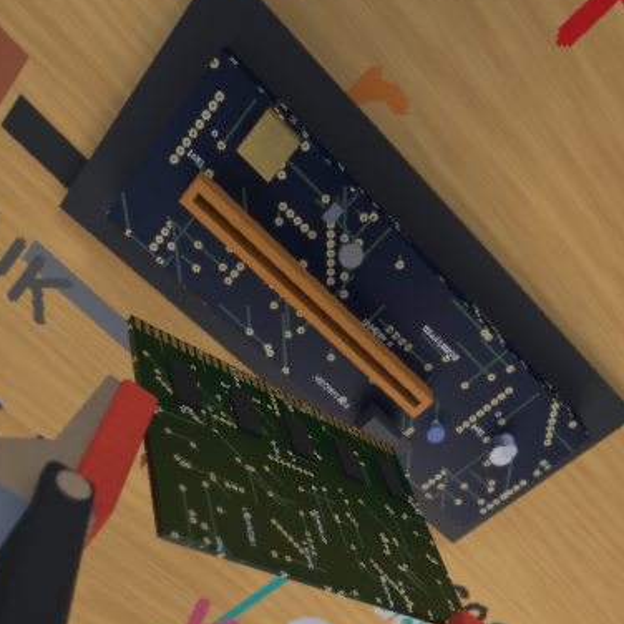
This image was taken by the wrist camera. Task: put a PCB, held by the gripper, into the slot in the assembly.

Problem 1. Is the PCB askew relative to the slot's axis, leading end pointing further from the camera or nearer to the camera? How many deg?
12 deg nearer

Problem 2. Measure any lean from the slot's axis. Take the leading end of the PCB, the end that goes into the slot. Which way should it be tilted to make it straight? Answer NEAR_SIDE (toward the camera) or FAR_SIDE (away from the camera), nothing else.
FAR_SIDE

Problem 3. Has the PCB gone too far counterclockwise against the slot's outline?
Yes

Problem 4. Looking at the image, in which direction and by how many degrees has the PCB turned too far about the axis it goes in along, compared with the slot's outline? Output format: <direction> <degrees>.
counterclockwise 4

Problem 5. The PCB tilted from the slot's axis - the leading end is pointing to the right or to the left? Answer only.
left

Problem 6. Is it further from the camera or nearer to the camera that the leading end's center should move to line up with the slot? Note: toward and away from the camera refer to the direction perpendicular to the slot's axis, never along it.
nearer

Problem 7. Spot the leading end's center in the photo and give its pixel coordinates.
(276, 391)

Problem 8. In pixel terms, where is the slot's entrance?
(315, 309)

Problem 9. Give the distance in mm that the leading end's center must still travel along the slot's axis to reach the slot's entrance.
29 mm

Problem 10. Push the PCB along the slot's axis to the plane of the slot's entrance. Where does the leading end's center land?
(284, 337)

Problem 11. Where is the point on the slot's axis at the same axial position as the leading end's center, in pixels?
(311, 360)

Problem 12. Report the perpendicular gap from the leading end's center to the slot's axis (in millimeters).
10
